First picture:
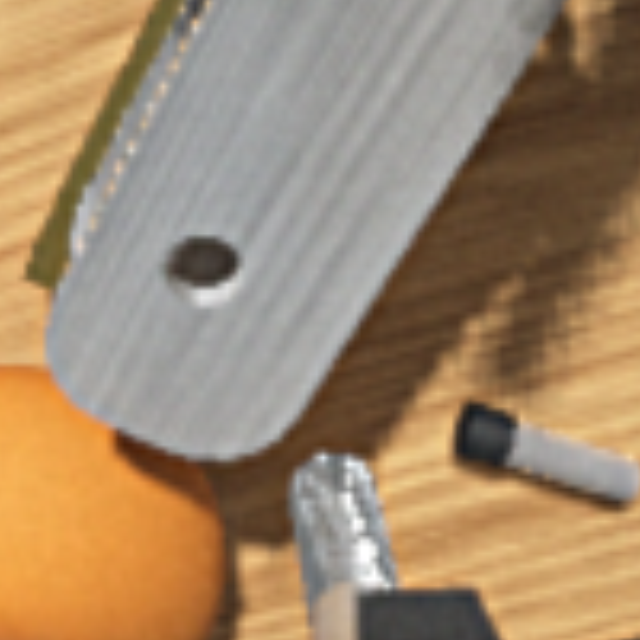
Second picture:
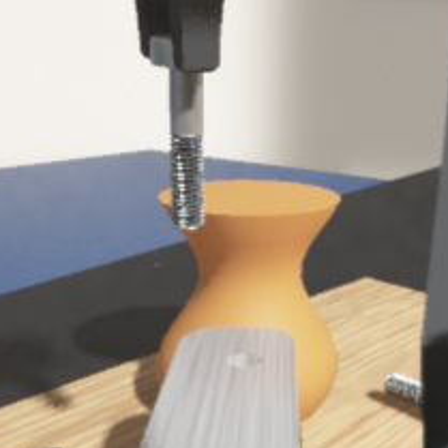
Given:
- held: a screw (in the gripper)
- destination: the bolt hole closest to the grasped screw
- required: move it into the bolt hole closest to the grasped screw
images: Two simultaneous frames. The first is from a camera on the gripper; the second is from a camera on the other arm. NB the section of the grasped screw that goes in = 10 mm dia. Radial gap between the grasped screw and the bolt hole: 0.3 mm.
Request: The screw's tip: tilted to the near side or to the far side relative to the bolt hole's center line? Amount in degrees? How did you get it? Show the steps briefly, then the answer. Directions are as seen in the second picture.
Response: If it were straight, the screw would be seen about 77° from end-on
It's seen about 70° from end-on
Its back end leans 77 - 70 = 7° to the near side, so its tip points to the far side
Answer: Far side, 7°
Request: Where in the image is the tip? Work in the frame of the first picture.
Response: (332, 490)
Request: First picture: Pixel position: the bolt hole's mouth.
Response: (203, 271)
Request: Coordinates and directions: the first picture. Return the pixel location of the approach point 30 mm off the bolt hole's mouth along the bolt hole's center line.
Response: (195, 375)
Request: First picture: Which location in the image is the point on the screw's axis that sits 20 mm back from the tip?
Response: (350, 580)
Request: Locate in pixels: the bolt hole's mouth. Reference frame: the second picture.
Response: (245, 360)
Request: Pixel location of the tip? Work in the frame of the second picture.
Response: (187, 224)
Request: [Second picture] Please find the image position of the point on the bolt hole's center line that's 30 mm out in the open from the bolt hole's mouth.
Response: (246, 267)
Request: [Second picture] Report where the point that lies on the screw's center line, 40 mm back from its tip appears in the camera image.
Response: (186, 91)
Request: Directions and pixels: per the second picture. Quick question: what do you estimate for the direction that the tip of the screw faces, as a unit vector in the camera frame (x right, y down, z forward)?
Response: [-0.06, 0.96, 0.28]
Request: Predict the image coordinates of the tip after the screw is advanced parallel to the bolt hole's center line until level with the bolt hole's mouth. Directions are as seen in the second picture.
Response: (187, 361)
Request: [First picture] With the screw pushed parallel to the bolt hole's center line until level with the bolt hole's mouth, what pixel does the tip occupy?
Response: (319, 319)
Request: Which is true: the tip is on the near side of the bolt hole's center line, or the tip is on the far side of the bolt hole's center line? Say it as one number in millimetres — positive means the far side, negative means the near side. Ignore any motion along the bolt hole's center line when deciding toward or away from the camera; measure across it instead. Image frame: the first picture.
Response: +7.5
